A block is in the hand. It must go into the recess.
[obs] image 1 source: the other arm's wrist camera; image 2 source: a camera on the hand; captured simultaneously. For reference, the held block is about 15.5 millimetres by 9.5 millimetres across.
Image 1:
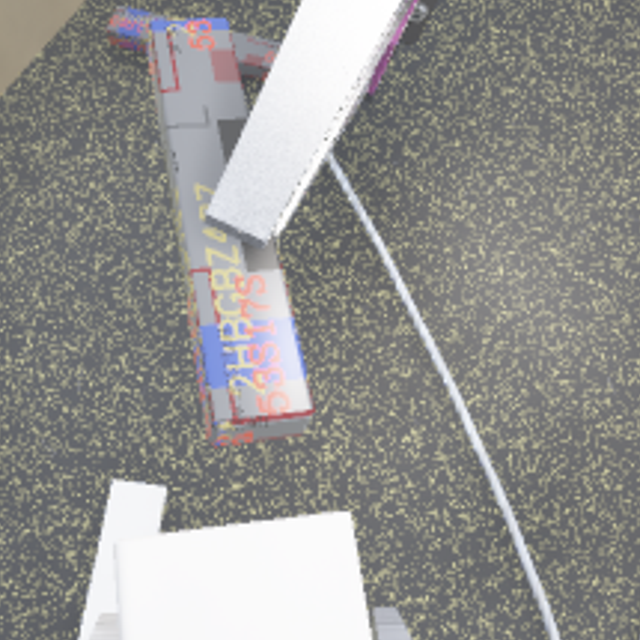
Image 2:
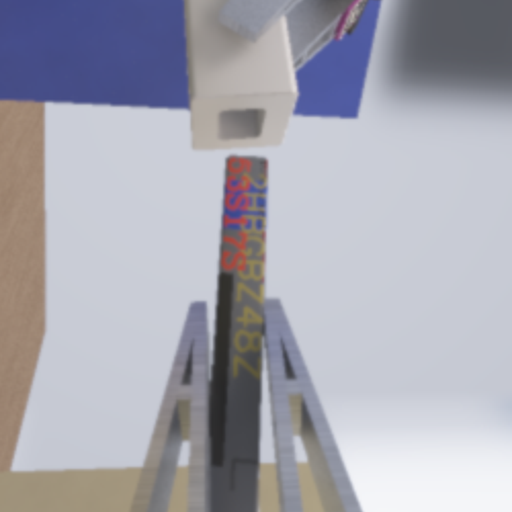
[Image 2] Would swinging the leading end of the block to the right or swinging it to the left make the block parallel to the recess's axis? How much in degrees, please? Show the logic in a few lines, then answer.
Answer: Leading end at (246, 166)
50 mm back along its center line: (234, 419)
If it were straight, that would be at (273, 419)
The difference has a component of 38.9 px to the left
At about 5.35 px/mm, that's 38.9 / 5.35 = 7.3 mm
Its rear end leans asin(7.3 / 50) = 8° that way, so its leading end points to the right
So: 8° left

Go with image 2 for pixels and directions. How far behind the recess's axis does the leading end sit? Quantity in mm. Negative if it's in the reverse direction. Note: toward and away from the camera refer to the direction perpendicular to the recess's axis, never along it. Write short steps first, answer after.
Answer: Image 2: leading end at (246, 166), recess at (240, 125)
Image 1: leading end at (261, 432), recess at (227, 532)
Let g be the gap along the axis, d the offset away from image 2's camera, and s the offset to the right in image 2
s ≈ 0.4 mm
In image 2 it looks 9.5 mm out along the axis: 0.91 g + 0.42 d = 9.5
In image 1 it looks 6.7 mm across the axis (right is positive): -0.98 d + 0.18 s = 6.7
Solving: g = 13.6 mm, d = -6.8 mm
So: -6.8

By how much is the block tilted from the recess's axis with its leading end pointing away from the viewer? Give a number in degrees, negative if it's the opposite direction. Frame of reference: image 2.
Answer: -1

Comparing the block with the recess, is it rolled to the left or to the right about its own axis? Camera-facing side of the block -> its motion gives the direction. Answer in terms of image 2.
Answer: Left
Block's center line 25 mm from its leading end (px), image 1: (234, 288)
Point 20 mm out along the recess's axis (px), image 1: (212, 395)
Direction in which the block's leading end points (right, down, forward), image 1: [0.17, 0.87, -0.46]
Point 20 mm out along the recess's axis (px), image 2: (248, 201)
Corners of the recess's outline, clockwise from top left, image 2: (218, 110), (266, 107), (260, 137), (217, 140)
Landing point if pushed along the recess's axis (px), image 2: (241, 113)
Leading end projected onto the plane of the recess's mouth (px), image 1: (274, 526)
